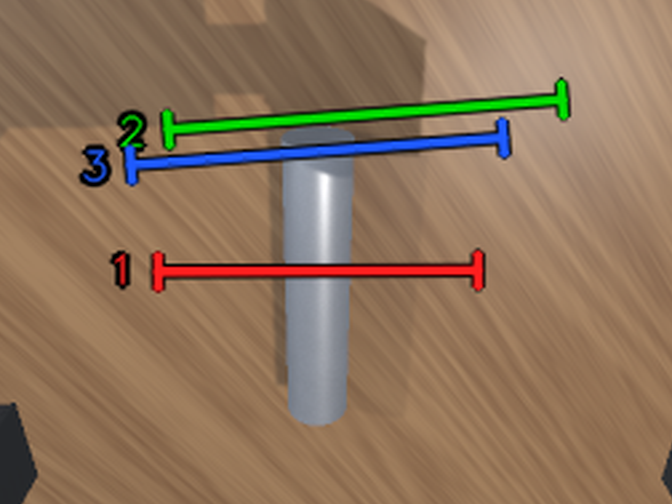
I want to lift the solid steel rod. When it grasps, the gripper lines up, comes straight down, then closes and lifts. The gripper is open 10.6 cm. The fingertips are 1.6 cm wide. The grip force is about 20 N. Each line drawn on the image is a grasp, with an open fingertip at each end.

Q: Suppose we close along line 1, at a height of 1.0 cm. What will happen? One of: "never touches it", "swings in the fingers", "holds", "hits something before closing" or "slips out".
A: holds
